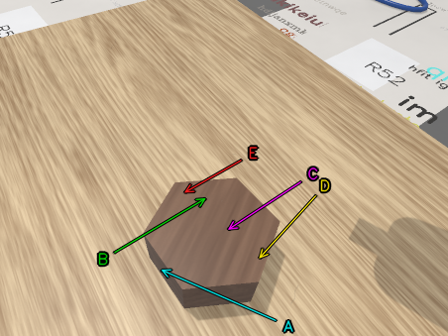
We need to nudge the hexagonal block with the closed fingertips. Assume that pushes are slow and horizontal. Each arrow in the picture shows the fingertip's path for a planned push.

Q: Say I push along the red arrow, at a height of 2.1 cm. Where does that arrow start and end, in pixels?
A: From [241, 160] to [185, 191]

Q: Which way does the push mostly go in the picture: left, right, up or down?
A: left

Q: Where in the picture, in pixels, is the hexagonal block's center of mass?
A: [211, 240]

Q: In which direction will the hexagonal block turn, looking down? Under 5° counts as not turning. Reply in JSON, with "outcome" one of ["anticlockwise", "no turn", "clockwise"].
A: {"outcome": "anticlockwise"}
